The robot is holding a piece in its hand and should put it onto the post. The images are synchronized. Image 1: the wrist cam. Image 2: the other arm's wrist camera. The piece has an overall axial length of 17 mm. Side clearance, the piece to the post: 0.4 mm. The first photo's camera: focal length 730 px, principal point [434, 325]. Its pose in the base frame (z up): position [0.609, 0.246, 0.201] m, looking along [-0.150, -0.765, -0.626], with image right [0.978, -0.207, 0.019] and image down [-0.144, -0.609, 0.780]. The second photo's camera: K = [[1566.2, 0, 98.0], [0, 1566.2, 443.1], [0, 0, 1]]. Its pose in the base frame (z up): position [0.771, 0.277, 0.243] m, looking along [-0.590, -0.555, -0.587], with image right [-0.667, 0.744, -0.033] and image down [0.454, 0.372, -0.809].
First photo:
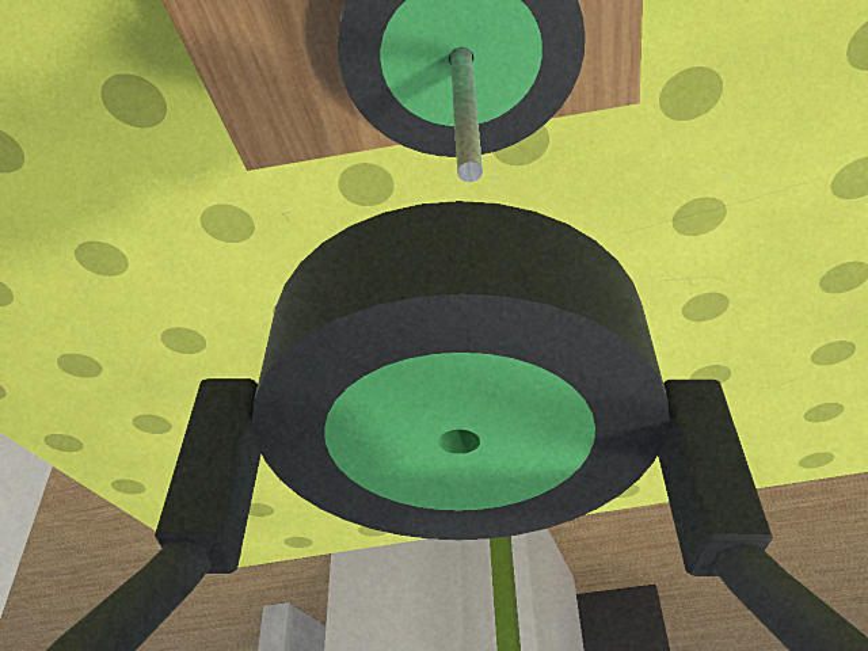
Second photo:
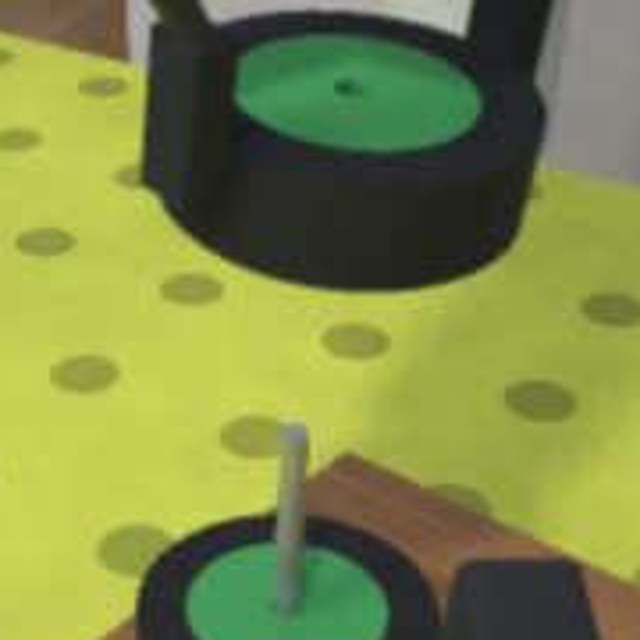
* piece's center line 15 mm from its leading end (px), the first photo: [459, 429]
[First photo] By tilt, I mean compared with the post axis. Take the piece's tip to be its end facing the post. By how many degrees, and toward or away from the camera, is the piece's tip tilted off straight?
5 degrees, away from the camera.
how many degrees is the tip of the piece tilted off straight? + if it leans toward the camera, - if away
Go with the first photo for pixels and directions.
-5°
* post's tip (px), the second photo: [295, 431]
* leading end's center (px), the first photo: [457, 346]
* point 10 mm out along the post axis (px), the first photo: [472, 208]
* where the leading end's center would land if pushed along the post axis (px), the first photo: [448, 163]
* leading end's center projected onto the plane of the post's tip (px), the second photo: [322, 427]
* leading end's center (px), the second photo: [336, 195]
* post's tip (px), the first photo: [470, 172]
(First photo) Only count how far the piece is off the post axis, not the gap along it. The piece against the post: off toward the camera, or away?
toward the camera
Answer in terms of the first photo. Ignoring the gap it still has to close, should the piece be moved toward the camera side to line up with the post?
No
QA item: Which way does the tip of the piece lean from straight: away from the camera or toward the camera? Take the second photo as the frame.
The tip leans 3° away from the camera.
